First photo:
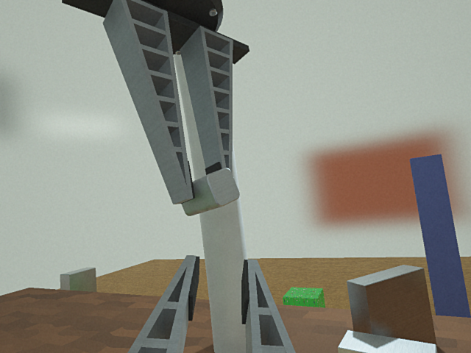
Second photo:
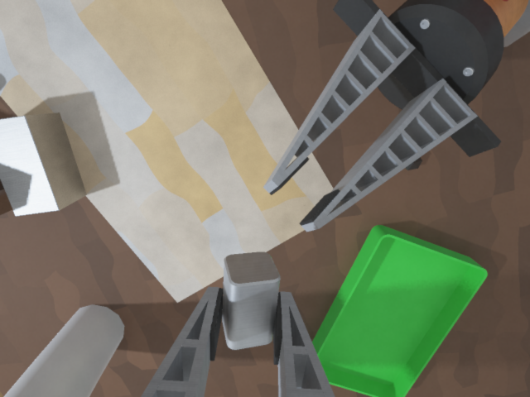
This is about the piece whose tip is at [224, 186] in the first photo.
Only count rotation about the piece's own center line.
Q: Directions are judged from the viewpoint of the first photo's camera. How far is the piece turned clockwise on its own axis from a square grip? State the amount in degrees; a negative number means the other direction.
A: -16

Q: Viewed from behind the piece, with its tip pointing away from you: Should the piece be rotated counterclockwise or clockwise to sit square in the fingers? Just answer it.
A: Counterclockwise
